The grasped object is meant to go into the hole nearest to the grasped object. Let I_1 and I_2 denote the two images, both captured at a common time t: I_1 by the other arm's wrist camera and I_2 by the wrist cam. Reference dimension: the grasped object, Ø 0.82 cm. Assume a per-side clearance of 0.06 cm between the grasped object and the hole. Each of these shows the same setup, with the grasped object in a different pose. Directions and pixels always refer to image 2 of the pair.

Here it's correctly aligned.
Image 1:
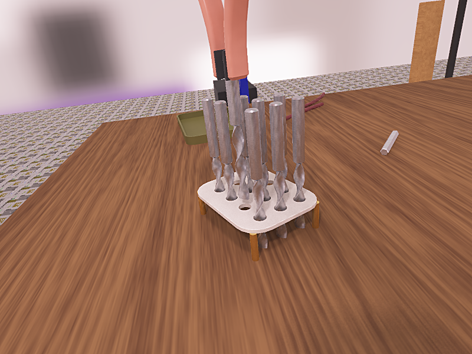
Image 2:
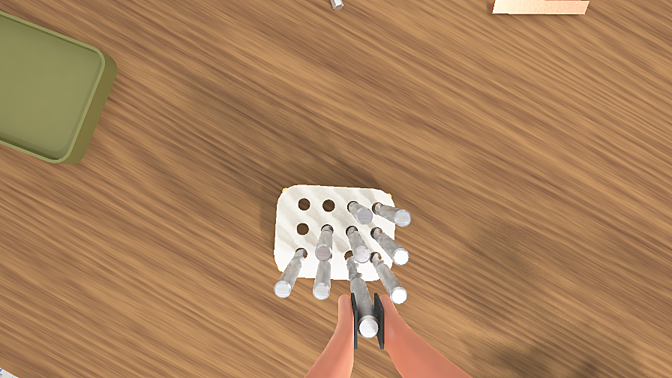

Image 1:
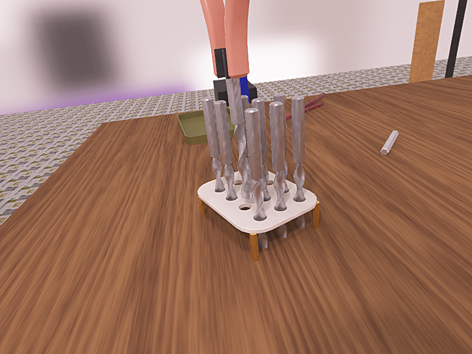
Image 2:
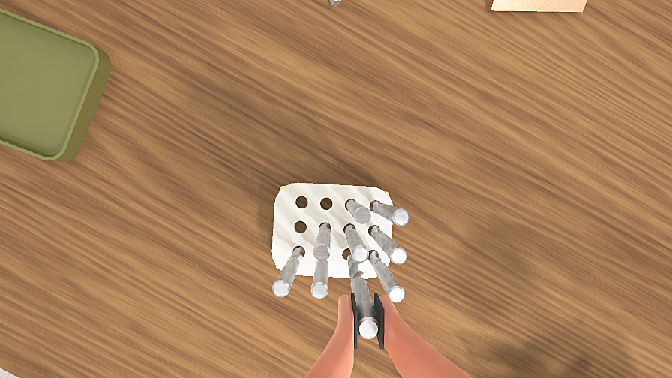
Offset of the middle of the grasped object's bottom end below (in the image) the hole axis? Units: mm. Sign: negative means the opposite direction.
-0.9
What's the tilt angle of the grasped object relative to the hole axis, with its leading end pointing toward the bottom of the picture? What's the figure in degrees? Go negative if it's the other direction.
-1
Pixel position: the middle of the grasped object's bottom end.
(352, 256)
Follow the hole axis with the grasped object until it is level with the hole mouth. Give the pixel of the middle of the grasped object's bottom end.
(351, 253)

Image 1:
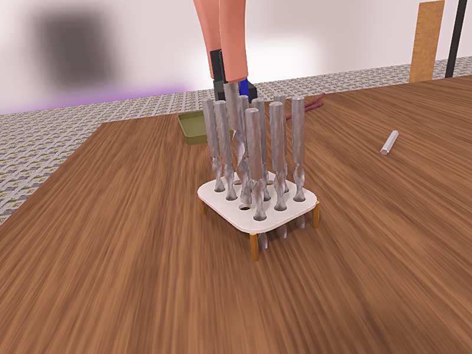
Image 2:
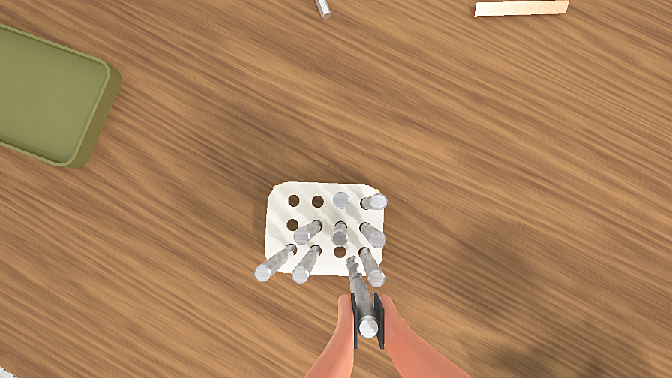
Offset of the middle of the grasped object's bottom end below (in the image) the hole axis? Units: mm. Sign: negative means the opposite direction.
+3.7
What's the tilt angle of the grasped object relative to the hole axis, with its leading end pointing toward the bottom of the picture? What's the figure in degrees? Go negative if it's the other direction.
-3
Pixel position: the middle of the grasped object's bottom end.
(351, 259)
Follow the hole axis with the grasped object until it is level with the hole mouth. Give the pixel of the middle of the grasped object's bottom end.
(350, 257)

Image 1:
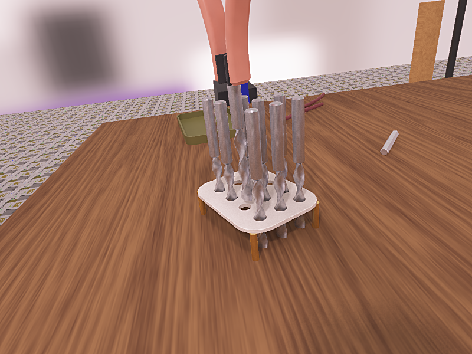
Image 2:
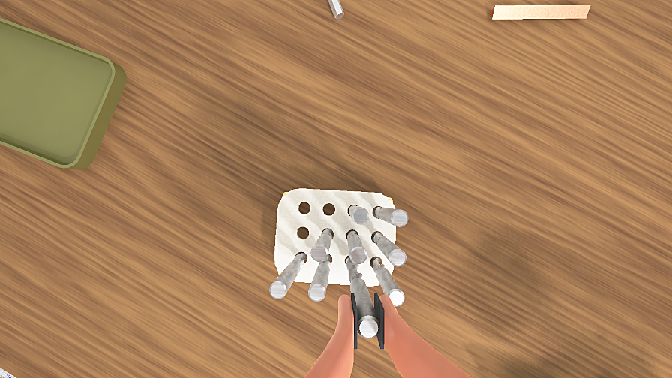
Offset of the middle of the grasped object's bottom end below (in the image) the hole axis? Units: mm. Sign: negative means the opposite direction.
-2.5
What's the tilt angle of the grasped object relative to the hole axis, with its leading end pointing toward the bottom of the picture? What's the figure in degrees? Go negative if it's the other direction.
-2
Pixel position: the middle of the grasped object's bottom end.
(351, 259)
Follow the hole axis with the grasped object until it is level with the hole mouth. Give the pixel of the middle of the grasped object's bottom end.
(351, 257)

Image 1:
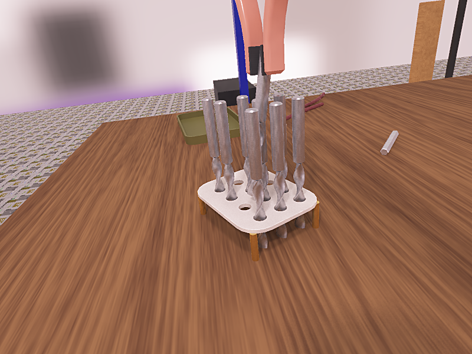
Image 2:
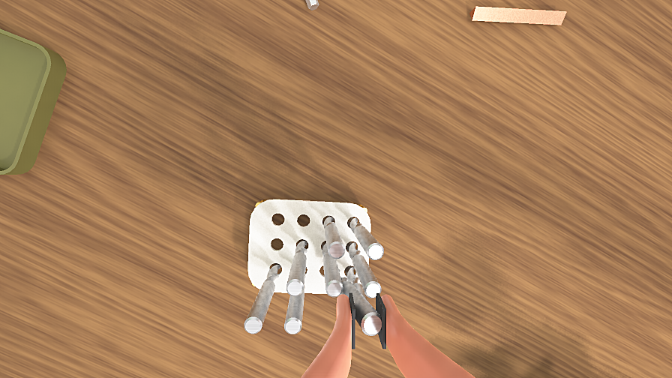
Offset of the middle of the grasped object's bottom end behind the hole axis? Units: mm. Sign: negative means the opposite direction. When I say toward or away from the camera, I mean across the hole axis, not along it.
-5.8
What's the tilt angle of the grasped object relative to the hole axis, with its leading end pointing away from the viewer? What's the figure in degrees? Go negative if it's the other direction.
+7
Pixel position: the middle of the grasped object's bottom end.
(329, 266)
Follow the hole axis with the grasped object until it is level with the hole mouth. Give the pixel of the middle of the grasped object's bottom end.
(328, 262)

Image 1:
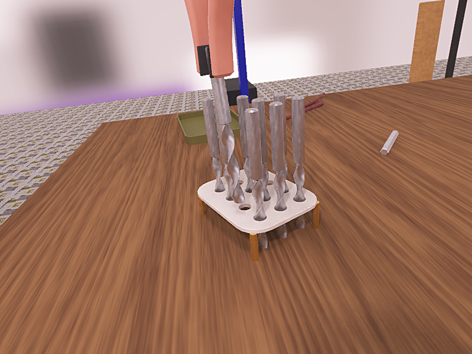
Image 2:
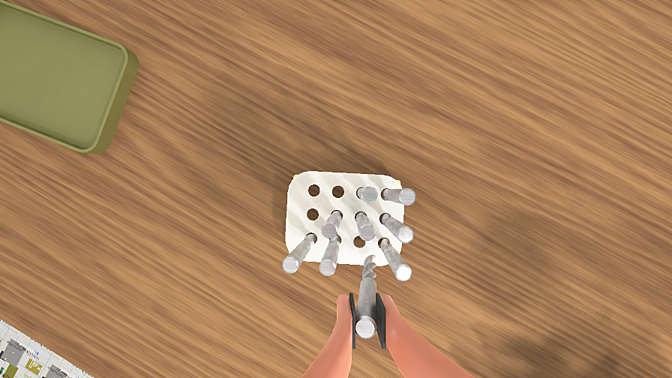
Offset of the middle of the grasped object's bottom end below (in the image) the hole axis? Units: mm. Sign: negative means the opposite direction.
+9.4
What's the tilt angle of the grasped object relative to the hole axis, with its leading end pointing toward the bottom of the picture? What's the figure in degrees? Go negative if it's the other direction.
0
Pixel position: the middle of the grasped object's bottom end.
(370, 258)
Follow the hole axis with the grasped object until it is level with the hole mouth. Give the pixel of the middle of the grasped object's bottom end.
(369, 254)
